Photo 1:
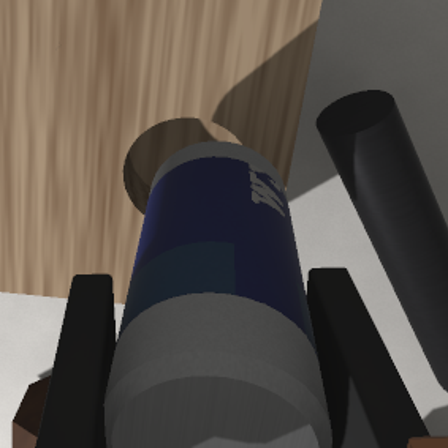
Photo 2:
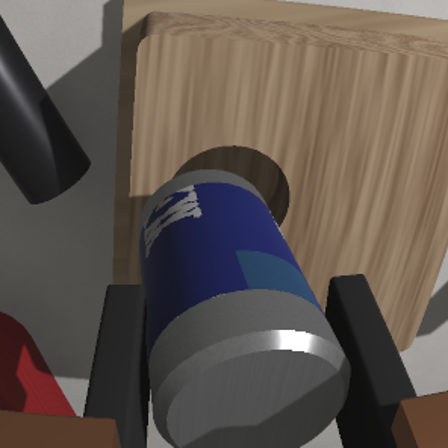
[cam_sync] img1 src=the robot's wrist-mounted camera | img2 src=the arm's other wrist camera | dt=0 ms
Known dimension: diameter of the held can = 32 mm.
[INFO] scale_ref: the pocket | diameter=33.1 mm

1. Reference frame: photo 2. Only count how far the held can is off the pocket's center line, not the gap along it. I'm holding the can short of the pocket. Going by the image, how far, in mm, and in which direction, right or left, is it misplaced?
7.3 mm, left
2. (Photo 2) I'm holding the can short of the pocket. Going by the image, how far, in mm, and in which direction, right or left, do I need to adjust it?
7.3 mm, right
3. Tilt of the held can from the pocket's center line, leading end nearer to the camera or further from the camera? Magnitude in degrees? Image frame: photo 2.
1 degree further
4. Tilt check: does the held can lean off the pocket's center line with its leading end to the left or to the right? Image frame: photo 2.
left
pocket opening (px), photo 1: [187, 176]
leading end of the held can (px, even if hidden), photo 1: [217, 196]
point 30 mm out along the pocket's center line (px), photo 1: [186, 252]
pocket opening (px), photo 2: [228, 203]
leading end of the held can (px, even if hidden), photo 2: [203, 225]
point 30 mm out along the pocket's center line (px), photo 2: [245, 270]
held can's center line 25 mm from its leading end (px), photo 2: [220, 284]
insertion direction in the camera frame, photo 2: [-0.07, -0.29, 0.95]
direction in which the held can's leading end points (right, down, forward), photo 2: [-0.13, -0.26, 0.96]
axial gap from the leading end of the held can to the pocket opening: 9.7 mm
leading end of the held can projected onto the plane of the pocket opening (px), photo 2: [200, 205]
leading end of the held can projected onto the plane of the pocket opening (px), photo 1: [215, 175]
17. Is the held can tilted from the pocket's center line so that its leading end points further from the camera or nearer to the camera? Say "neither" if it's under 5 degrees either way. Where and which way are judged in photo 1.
neither
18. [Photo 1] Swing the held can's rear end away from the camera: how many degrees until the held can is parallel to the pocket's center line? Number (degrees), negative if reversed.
-1
